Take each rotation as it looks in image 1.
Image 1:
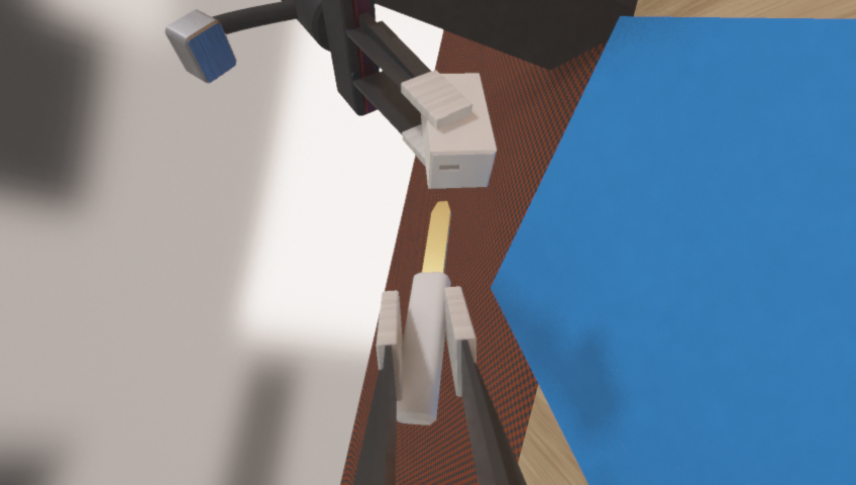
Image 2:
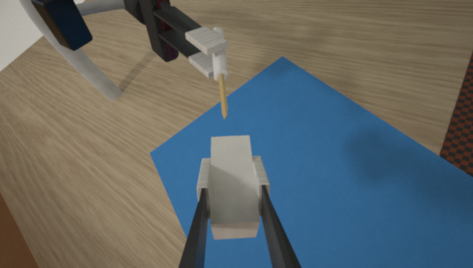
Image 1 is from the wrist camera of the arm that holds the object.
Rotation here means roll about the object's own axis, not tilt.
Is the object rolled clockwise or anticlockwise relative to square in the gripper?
Anticlockwise

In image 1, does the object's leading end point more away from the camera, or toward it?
Away

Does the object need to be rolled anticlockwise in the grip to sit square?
No
